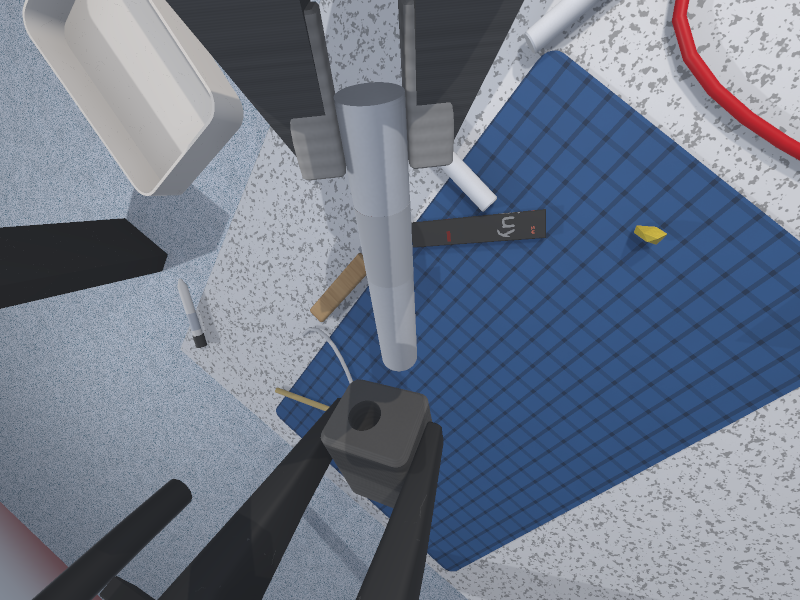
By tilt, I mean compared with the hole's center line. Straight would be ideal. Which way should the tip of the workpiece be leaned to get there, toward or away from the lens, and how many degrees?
Toward the lens, 9.7°

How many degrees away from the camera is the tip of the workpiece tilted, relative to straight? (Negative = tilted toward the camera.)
9.7°

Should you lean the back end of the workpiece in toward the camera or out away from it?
away

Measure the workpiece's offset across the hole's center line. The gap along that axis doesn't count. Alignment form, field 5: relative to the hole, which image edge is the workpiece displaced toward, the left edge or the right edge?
Right edge

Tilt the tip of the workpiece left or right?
Right

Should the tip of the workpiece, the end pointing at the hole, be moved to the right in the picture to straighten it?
Yes
